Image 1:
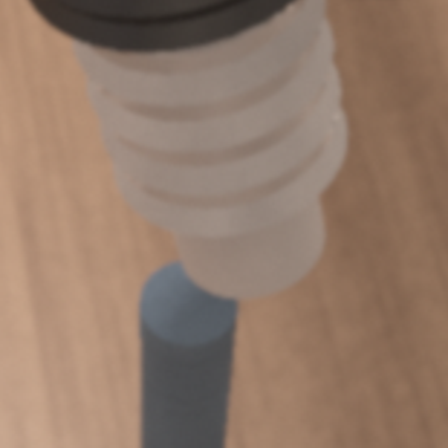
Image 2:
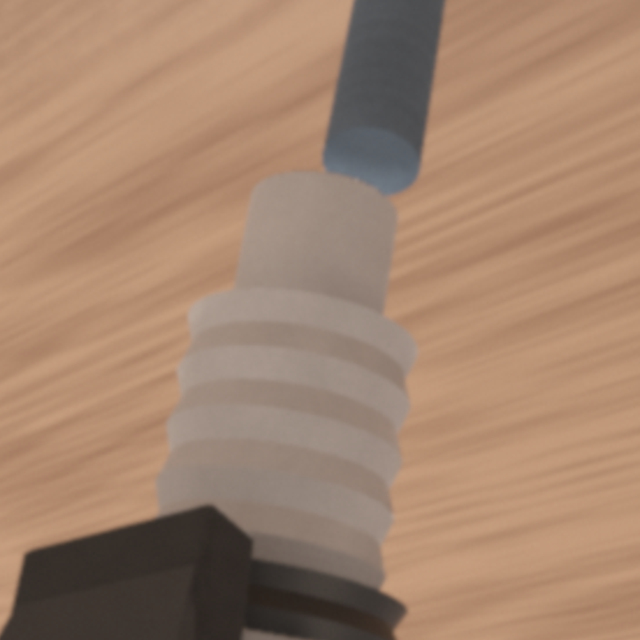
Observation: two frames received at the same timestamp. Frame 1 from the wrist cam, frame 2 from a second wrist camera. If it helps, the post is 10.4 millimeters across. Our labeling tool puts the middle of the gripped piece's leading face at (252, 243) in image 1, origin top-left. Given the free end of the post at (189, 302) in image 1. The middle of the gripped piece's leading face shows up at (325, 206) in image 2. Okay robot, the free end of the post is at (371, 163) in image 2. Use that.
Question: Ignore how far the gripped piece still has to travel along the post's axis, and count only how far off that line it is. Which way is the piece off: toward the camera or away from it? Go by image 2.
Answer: Toward the camera, 5 mm.

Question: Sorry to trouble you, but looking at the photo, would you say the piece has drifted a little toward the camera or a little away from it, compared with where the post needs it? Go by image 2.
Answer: toward

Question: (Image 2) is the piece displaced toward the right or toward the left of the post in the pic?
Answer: toward the left

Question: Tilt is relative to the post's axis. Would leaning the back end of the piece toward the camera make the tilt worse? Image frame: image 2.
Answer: No

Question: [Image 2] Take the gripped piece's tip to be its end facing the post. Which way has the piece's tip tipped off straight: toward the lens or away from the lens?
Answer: Toward the lens, by 14.2°.
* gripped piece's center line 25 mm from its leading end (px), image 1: (208, 58)
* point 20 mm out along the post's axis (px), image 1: (194, 191)
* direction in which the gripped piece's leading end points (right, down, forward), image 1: [0.19, 0.60, 0.78]
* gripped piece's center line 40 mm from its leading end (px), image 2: (256, 606)
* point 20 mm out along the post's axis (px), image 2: (344, 314)
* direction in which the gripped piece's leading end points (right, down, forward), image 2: [0.15, -0.94, 0.29]
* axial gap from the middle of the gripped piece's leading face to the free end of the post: 11 mm
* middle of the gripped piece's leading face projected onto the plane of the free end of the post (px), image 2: (340, 125)
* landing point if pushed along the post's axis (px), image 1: (246, 300)

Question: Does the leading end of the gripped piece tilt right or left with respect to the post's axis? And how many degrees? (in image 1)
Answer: right, 12.5°
